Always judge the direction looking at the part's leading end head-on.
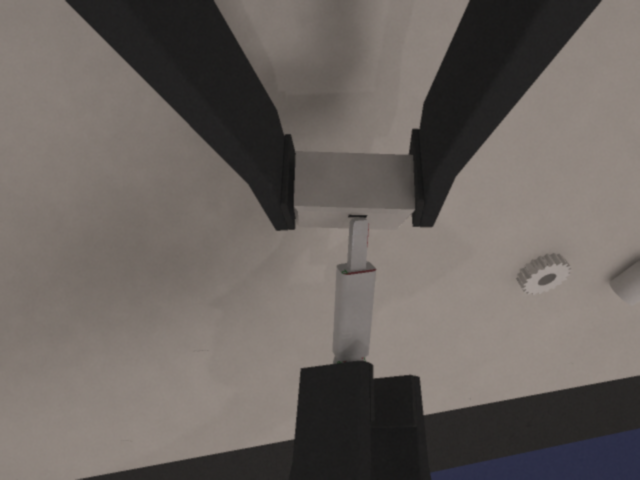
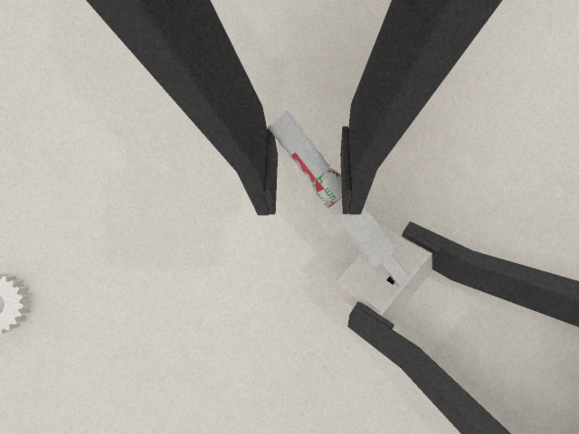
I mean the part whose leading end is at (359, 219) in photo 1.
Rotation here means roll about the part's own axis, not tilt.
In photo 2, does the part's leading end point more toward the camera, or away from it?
away
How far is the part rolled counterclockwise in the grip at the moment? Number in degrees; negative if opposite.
-18
